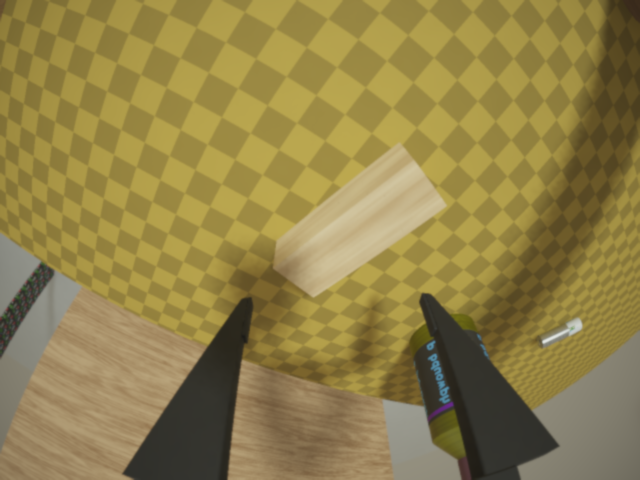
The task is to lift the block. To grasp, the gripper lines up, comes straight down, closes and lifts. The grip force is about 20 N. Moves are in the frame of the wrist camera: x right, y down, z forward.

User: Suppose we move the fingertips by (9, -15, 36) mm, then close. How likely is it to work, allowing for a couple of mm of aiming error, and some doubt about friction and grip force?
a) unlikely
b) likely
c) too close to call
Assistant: a
